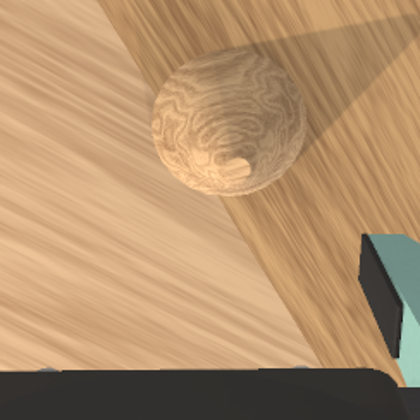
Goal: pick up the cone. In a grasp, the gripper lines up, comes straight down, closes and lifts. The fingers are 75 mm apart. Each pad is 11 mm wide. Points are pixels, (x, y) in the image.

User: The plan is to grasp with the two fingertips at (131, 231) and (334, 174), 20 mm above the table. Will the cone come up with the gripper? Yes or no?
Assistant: No
